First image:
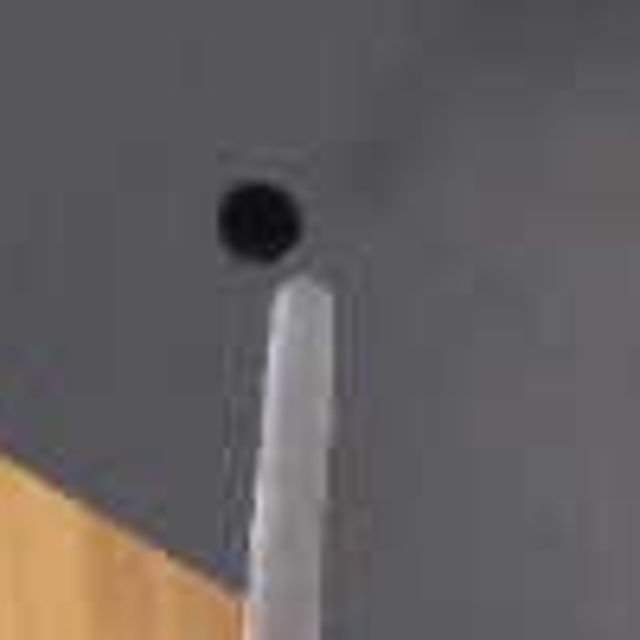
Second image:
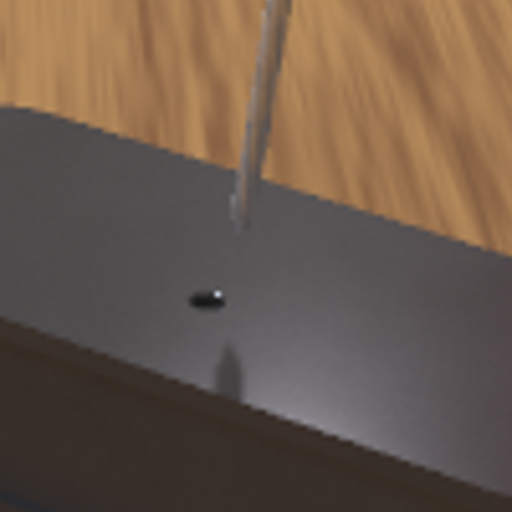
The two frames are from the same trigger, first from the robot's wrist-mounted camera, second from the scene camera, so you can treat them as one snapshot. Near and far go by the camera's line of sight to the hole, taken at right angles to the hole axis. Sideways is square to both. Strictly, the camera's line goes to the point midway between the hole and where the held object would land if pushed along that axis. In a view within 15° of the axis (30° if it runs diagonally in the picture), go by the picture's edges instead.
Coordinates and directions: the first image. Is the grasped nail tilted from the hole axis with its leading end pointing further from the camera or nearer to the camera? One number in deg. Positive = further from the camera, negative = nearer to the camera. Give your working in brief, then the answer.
If it were straight, the grasped nail would be seen about 17° from end-on
It's seen about 19° from end-on
Its tail end leans 19 - 17 = 2° further from the camera, so its leading end points nearer to the camera
Answer: -2
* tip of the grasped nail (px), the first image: [305, 278]
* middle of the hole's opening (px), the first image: [257, 227]
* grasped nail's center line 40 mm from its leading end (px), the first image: [283, 610]
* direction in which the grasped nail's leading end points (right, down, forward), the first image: [0.03, -0.46, 0.89]
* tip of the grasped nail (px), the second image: [239, 240]
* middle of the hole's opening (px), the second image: [207, 300]
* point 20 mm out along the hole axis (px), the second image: [215, 150]
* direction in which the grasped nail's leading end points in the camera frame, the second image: [-0.13, 0.81, 0.56]
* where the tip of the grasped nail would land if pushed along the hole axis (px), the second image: [235, 302]
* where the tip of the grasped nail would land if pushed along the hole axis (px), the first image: [324, 233]
